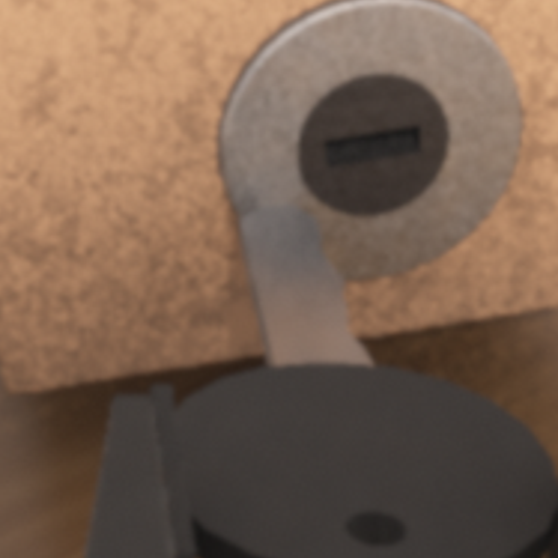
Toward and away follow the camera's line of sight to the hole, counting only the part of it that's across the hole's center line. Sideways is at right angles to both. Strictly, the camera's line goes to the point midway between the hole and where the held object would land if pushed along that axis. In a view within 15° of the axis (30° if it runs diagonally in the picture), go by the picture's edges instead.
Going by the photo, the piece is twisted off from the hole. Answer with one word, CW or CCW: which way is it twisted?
CW
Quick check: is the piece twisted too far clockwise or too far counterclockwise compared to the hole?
clockwise
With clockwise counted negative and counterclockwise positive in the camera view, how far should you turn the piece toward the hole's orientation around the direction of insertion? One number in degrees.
+9°
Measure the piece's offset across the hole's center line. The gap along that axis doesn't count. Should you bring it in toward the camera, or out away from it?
In toward the camera
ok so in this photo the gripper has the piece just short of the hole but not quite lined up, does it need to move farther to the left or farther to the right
farther to the right
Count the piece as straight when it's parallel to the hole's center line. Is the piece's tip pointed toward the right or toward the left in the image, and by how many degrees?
Toward the right, 3°
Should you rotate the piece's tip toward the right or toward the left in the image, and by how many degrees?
Toward the left, 3°
